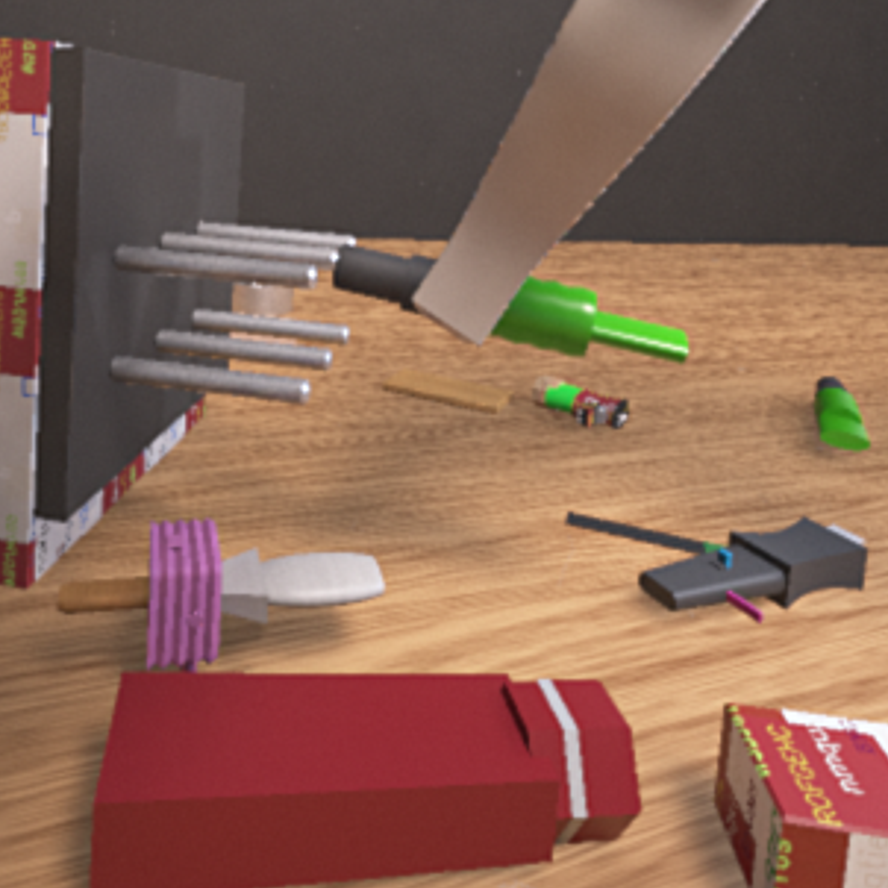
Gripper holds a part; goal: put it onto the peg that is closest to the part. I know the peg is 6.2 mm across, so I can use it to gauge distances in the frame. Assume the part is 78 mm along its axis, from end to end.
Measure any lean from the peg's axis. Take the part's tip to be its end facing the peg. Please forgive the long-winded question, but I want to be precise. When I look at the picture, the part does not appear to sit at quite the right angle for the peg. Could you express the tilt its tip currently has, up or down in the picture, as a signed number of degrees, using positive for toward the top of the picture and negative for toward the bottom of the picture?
+8°
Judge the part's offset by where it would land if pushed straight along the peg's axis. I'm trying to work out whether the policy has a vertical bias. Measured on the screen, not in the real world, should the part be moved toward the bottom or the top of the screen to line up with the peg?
Bottom
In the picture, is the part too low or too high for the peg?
It's too high in the picture.
